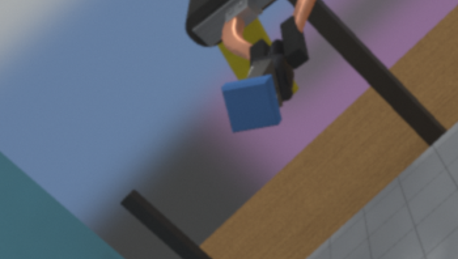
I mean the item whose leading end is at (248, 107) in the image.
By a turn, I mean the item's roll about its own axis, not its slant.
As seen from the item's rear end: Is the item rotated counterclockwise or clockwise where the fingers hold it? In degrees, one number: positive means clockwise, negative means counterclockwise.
-25

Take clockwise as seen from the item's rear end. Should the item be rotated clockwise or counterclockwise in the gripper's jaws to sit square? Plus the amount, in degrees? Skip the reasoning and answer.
Clockwise, 25°

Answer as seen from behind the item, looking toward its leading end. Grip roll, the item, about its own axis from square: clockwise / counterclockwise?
Counterclockwise
